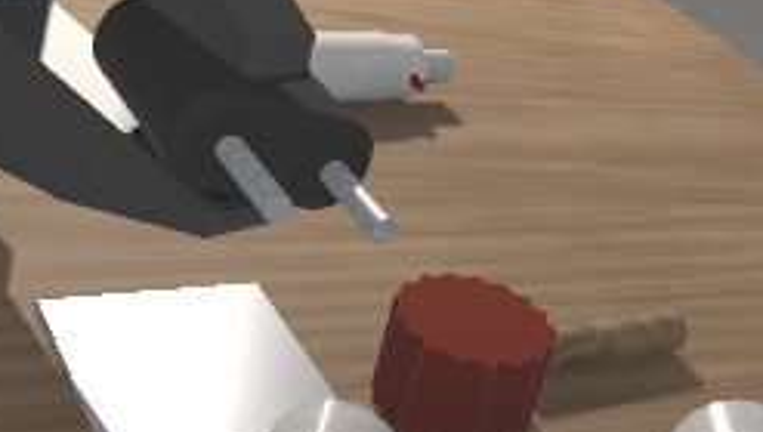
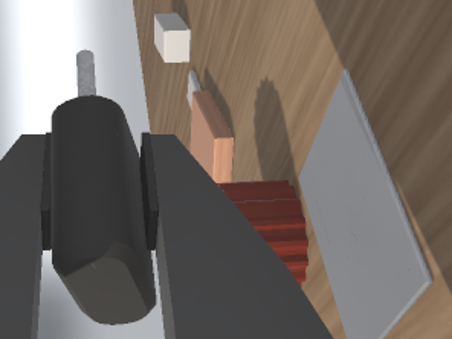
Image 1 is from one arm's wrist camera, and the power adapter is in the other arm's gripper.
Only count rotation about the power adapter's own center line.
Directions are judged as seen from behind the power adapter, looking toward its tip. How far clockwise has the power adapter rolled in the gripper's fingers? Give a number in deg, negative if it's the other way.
-15.1
